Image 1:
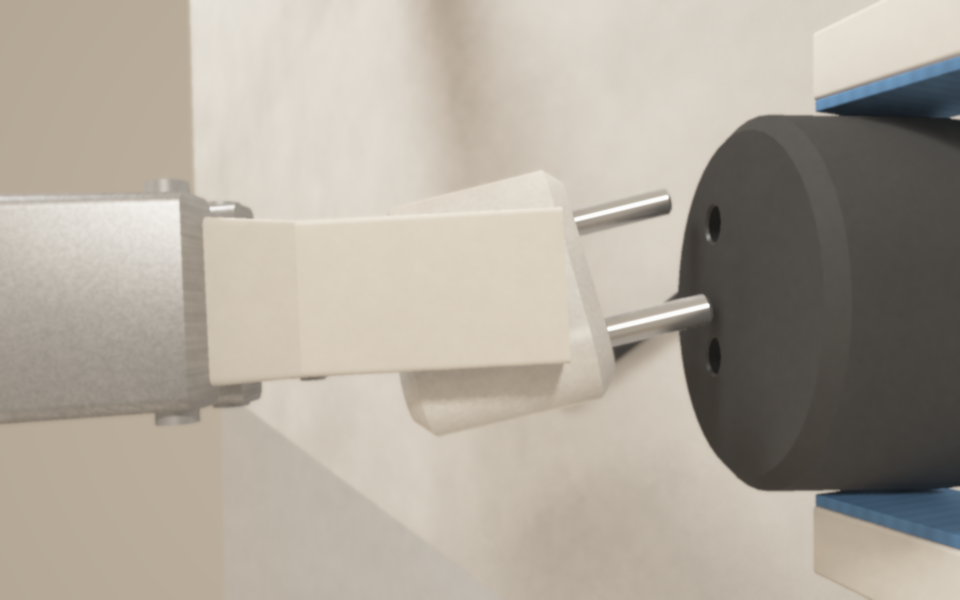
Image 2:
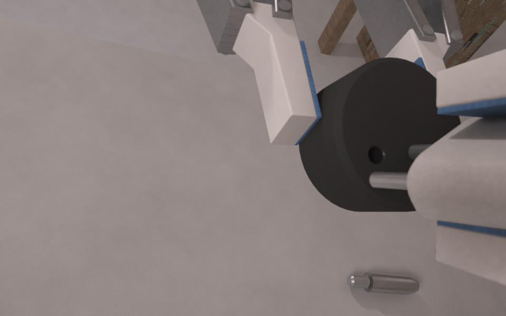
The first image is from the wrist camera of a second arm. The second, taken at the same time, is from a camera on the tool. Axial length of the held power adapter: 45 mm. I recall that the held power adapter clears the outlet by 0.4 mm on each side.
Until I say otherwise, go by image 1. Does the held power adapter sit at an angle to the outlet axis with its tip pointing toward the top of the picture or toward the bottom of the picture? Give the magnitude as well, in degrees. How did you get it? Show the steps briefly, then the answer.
Tip at [688, 251]
10 mm back along its center line: [622, 267]
If it were straight, that would be at [621, 251]
The difference has a component of 16.1 px toward the bottom of the picture
At about 6.74 px/mm, that's 16.1 / 6.74 = 2.4 mm
Its rear end leans asin(2.4 / 10) = 14° that way, so its tip points toward the top of the picture
=> up, 14°

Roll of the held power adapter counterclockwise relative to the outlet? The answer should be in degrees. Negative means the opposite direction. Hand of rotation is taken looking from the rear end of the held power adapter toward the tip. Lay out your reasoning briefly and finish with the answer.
Across its tip, its midline runs from [664, 189] to [714, 320]
Matched to the outlet, that would run from [669, 176] to [706, 327]
So it's rolled about 27° counterclockwise
=> 27

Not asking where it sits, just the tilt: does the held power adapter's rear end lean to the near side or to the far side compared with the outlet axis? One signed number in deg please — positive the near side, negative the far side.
-6

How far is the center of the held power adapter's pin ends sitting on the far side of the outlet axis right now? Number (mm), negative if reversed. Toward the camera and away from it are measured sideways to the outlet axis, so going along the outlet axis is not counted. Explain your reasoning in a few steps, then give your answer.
Image 1: tip at [688, 251], outlet at [712, 289]
Image 2: tip at [393, 165], outlet at [402, 156]
Let g be the gap along the axis, d the offset away from image 1's camera, and s the offset downward in image 1
s ≈ -5.5 mm
In image 1 it looks 3.5 mm out along the axis: 0.93 g + 0.36 d + 0.01 s = 3.5
In image 2 it looks 2.2 mm across the axis (down is positive): 0.97 d + 0.23 s = 2.2
Solving: g = 2.4 mm, d = 3.6 mm
=> 3.6

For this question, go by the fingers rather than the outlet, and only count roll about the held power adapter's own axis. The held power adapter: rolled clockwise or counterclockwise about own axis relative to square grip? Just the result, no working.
counterclockwise

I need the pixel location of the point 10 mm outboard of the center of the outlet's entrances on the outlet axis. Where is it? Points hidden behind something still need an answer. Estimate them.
[644, 289]

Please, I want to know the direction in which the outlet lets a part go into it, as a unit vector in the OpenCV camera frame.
[1.00, 0.00, 0.07]

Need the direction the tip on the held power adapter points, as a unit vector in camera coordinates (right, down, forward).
[0.97, -0.23, -0.05]

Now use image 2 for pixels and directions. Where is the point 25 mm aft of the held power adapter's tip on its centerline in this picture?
[481, 166]

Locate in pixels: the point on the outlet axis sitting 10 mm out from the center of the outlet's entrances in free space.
[427, 151]

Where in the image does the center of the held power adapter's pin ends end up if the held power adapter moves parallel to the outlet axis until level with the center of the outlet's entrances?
[387, 166]

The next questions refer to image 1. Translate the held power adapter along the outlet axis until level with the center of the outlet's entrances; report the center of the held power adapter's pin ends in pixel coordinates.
[704, 252]

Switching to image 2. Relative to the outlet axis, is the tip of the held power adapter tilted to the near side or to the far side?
near side
